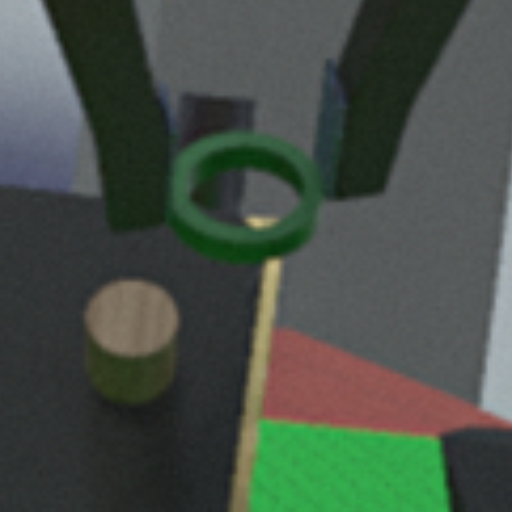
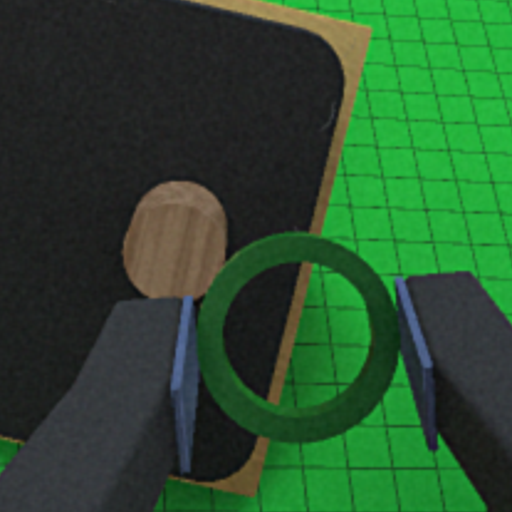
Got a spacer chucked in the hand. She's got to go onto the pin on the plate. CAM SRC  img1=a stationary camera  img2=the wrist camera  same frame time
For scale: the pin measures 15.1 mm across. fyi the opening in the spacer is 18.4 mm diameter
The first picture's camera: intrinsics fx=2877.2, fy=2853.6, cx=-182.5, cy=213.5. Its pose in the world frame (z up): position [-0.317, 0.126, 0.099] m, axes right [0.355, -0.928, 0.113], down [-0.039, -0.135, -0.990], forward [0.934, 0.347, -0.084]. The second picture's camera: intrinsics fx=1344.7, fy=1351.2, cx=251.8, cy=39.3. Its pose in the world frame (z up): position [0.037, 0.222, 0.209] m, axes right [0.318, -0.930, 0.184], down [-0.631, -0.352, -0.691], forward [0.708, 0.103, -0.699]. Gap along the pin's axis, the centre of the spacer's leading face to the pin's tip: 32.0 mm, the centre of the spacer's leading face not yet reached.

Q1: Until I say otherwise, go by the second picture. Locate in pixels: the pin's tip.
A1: (173, 253)

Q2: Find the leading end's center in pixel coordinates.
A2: (296, 332)

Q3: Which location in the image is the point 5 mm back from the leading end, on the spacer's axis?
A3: (298, 338)

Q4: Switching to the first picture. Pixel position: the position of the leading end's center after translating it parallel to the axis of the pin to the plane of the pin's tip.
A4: (234, 317)

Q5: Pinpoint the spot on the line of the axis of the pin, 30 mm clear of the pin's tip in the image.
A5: (135, 218)

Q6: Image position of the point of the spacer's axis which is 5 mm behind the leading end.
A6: (244, 188)

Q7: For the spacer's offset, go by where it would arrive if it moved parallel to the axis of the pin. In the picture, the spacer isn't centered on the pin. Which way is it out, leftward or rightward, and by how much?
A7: Rightward, 17 mm

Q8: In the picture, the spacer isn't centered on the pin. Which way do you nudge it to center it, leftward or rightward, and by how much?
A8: Leftward, 17 mm

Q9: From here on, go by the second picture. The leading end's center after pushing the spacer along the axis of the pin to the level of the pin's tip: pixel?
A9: (289, 262)

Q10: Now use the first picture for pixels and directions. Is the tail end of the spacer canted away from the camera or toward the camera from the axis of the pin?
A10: Away

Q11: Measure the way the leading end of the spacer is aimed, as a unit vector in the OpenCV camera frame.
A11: [0.08, 0.70, 0.71]

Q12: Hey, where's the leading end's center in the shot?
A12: (244, 210)

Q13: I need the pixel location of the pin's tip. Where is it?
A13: (132, 317)

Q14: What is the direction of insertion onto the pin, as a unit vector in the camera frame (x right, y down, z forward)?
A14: [0.07, 0.57, 0.82]
